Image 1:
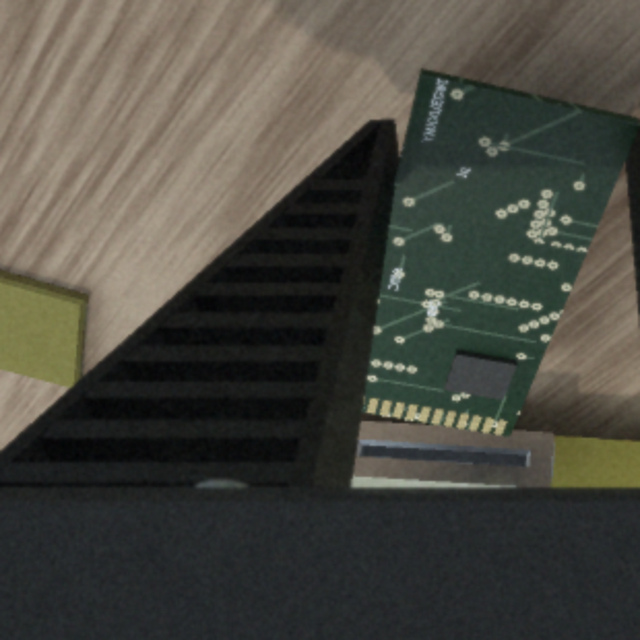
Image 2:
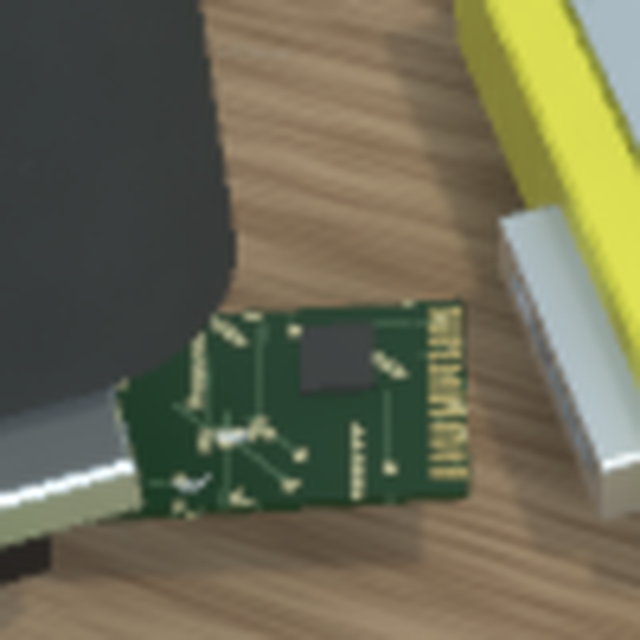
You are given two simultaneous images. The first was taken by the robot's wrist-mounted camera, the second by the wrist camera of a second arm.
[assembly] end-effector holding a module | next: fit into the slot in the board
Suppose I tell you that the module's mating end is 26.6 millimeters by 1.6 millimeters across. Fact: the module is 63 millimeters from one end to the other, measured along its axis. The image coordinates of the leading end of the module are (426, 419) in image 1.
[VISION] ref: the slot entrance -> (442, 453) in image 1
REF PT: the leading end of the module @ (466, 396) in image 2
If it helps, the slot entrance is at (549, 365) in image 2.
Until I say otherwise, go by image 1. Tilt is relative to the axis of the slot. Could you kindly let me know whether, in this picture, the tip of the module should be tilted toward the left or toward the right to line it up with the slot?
The tip should be tilted toward the right.
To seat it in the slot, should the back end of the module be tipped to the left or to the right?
left
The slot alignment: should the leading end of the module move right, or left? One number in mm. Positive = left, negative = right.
-2.0
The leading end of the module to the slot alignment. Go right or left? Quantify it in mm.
2.0 mm right
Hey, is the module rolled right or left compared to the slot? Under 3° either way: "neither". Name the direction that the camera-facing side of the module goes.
right
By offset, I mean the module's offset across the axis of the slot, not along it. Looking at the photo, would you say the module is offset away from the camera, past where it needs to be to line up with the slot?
No
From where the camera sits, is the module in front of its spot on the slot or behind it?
in front
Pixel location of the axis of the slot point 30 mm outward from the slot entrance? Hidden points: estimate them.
(429, 328)
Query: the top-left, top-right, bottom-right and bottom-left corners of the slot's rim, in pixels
(361, 442), (526, 452), (525, 463), (359, 453)
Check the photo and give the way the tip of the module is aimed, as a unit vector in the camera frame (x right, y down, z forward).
[-0.27, 0.75, 0.61]
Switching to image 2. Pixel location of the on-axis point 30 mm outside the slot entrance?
(288, 438)
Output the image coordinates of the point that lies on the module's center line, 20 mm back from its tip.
(285, 407)
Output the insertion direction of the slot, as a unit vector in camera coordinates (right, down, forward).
[0.95, -0.23, 0.21]
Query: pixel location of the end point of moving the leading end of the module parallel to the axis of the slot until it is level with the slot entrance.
(554, 371)
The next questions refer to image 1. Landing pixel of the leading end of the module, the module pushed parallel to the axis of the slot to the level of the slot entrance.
(431, 458)
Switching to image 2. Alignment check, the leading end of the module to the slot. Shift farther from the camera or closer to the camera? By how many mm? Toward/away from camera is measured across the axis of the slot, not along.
1.9 mm farther
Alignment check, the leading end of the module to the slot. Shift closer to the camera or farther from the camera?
farther
